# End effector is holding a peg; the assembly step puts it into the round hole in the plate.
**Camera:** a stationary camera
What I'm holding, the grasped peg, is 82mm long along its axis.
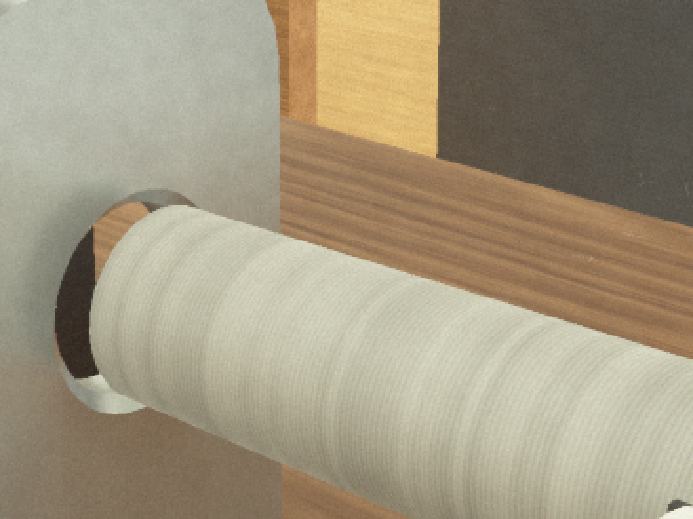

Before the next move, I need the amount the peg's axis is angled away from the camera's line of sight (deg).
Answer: 48 deg
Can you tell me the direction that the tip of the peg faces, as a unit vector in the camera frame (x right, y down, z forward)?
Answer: [-0.68, -0.17, 0.71]
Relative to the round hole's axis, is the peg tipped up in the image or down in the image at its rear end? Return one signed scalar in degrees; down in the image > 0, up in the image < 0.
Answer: 0
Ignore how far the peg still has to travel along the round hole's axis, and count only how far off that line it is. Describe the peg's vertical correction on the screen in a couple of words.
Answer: Move it down
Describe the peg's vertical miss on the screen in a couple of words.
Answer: Too far up
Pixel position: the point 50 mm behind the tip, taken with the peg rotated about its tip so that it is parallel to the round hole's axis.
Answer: (533, 437)
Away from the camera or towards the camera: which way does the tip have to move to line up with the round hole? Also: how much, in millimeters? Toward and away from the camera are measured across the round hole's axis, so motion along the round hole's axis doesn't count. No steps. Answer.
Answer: Away, 3 mm
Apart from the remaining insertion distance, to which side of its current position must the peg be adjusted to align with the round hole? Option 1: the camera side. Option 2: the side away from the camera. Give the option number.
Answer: 2
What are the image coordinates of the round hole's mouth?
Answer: (139, 301)
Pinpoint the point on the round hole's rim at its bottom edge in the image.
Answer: (106, 395)
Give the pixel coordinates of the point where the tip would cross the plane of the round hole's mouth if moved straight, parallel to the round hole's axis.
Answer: (128, 290)
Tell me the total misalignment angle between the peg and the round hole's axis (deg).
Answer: 0 deg
